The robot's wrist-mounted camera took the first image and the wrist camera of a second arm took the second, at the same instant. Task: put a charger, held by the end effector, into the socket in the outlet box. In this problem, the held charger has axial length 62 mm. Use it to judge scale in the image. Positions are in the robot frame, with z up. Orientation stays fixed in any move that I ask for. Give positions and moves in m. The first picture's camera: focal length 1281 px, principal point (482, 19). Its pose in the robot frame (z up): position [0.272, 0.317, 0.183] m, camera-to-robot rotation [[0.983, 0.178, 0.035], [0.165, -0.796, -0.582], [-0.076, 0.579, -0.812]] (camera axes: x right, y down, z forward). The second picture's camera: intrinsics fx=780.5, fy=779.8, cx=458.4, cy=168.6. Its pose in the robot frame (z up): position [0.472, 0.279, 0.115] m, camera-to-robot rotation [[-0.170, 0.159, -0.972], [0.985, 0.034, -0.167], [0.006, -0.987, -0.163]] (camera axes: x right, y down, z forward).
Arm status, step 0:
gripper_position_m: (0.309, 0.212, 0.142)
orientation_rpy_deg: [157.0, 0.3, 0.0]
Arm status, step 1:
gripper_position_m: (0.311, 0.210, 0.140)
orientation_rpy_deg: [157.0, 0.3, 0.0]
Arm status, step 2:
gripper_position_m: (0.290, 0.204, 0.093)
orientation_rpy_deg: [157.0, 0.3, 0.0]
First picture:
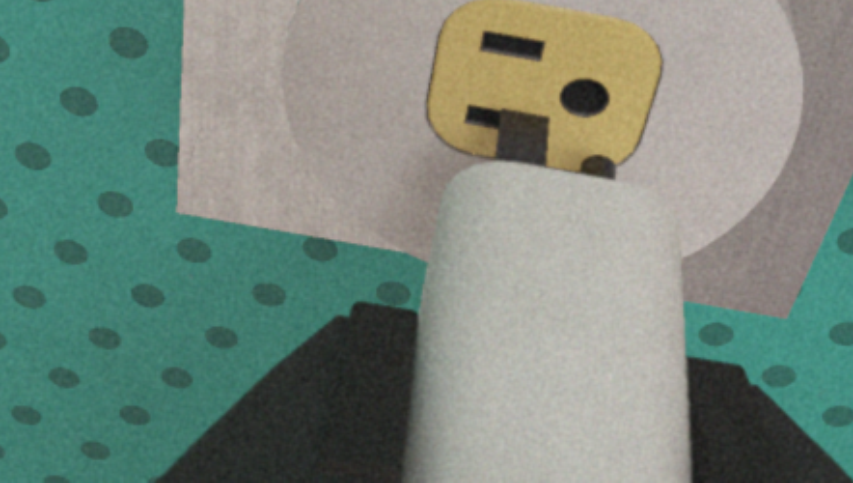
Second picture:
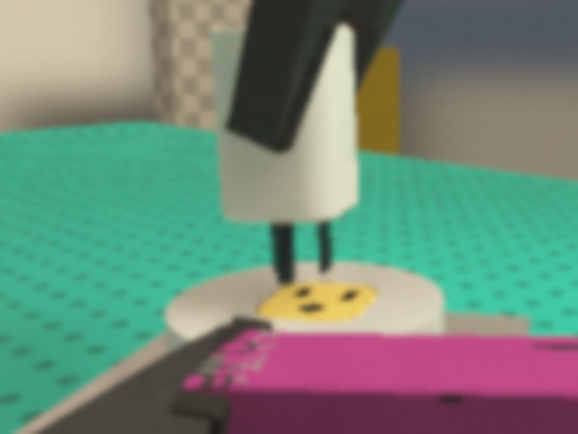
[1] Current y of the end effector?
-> 0.204

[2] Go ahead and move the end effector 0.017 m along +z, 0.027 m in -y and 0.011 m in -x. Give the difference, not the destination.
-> (-0.011, -0.027, 0.017)

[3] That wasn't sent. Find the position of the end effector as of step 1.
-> (0.311, 0.210, 0.140)

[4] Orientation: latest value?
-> [157.0, 0.3, 0.0]
